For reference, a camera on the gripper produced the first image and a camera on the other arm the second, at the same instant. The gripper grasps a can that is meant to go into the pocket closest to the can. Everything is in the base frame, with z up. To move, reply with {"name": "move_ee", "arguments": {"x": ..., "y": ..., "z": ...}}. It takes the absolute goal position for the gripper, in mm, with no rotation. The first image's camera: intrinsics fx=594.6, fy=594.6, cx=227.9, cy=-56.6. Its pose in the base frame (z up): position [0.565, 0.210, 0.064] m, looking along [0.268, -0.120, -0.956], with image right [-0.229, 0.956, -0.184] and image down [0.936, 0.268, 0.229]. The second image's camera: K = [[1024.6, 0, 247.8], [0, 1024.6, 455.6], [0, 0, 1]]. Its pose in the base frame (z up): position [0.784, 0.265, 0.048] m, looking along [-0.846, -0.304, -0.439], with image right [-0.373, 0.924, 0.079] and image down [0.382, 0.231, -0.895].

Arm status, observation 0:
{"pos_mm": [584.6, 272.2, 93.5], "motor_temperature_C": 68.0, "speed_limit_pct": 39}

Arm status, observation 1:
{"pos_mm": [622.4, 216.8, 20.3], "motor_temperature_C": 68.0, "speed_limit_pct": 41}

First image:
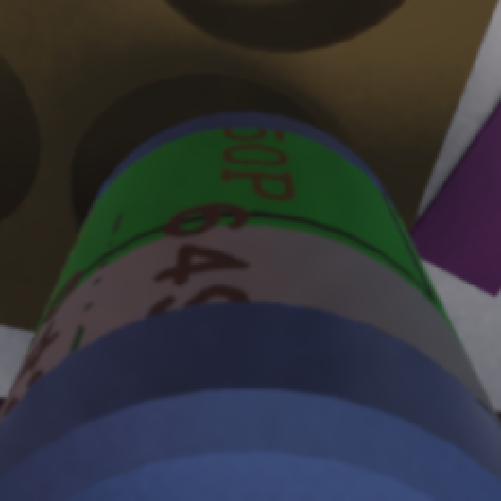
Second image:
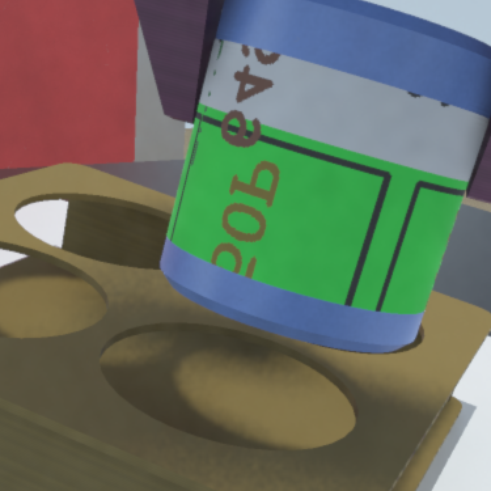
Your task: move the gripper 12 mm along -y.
{"name": "move_ee", "arguments": {"x": 622.4, "y": 204.8, "z": 20.3}}
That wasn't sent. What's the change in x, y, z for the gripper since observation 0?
[37.8, -55.4, -73.2]
